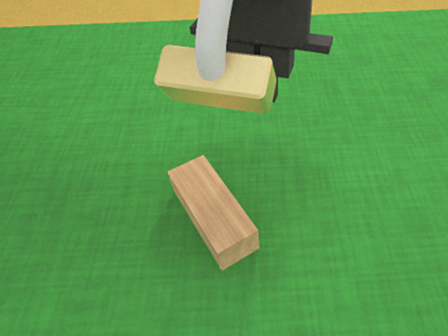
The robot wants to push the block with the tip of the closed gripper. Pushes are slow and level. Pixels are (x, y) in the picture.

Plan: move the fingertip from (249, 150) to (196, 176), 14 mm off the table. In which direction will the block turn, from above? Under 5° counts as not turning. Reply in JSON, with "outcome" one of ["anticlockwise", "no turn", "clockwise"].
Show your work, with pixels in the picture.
In the picture, it goes mostly left.
The center of mass is at (212, 208).
The push's line passes above the center of mass.
Pushing left, above the center of mass, turns it counterclockwise.
Answer: {"outcome": "anticlockwise"}
